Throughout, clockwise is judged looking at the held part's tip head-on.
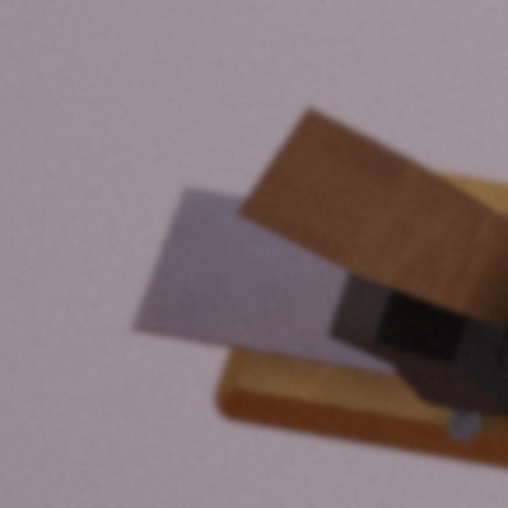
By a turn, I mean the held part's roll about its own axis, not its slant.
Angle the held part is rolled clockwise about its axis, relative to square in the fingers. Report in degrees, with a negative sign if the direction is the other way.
16
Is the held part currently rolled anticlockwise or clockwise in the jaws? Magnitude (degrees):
Clockwise, 16°
